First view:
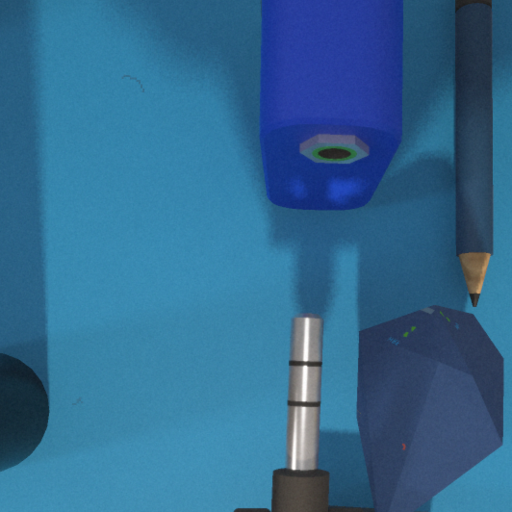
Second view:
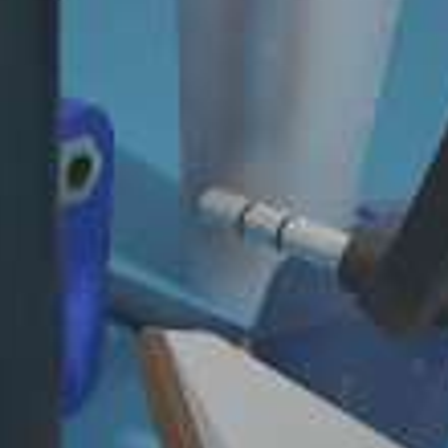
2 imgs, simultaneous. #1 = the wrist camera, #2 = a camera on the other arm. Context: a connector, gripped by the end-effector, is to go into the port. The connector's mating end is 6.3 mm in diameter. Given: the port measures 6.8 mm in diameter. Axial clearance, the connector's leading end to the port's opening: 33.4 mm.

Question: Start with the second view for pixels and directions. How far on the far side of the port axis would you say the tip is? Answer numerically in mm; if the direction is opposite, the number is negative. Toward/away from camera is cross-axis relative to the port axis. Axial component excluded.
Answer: -7.4
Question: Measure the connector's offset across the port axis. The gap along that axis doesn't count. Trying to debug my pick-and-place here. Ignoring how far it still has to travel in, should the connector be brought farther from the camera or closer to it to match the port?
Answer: Farther
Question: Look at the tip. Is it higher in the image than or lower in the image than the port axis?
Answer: Higher
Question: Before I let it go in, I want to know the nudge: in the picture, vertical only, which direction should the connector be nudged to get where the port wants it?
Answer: Down
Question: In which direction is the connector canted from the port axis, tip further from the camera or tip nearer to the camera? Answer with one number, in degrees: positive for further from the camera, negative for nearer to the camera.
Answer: 2
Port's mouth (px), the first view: [334, 153]
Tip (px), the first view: [307, 314]
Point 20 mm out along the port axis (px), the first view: [332, 250]
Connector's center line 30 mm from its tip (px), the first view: [301, 472]
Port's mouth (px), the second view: [78, 172]
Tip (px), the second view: [206, 204]
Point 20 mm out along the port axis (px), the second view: [161, 203]
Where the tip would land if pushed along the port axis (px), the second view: [61, 150]
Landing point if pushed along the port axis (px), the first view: [310, 142]
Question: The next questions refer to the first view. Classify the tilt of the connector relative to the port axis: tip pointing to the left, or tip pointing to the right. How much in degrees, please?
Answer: Right, 1°
